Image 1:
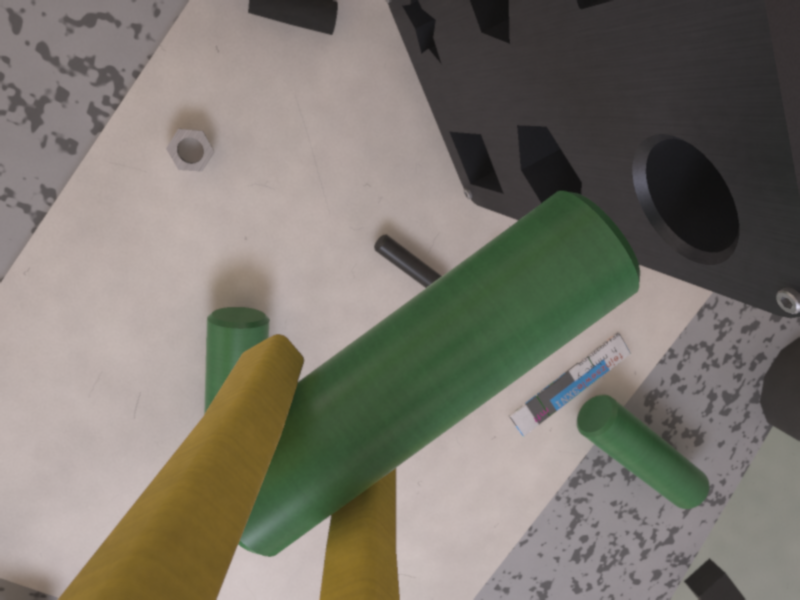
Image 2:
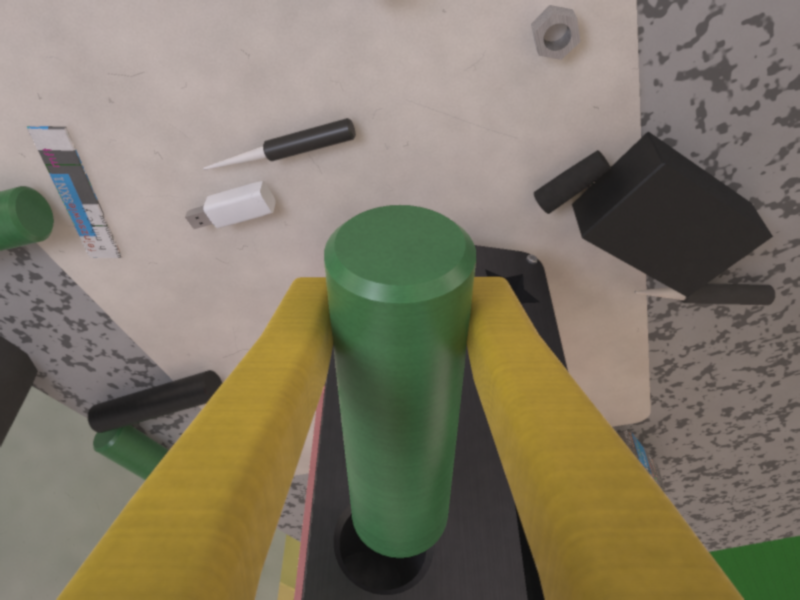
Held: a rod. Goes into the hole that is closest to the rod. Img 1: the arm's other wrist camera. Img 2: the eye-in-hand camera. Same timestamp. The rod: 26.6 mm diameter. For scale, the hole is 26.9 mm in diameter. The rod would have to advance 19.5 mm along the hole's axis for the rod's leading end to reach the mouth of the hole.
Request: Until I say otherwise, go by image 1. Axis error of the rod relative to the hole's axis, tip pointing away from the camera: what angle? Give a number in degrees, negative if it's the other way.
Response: -7
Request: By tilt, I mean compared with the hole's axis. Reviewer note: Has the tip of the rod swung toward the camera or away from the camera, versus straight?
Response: The tip has swung 7° toward the camera.
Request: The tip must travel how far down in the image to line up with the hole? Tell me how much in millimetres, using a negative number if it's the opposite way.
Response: 1.4
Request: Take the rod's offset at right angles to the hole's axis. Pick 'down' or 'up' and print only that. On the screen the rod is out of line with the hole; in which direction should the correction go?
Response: down
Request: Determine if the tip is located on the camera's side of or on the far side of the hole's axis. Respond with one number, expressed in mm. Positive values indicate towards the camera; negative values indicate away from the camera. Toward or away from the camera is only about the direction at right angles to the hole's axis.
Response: 0.6
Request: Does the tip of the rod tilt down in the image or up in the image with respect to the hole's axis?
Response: up
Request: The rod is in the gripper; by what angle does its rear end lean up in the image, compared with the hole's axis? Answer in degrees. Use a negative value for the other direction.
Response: -7
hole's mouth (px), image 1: (681, 201)
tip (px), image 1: (602, 237)
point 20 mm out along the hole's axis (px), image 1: (603, 245)
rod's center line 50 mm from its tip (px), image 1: (409, 378)
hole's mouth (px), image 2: (384, 541)
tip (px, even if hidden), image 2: (399, 513)
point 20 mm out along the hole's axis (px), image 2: (394, 512)
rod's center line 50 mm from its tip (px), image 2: (399, 403)
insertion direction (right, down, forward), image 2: [-0.17, 0.68, 0.72]
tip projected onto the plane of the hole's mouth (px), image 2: (389, 541)
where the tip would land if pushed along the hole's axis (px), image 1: (679, 194)
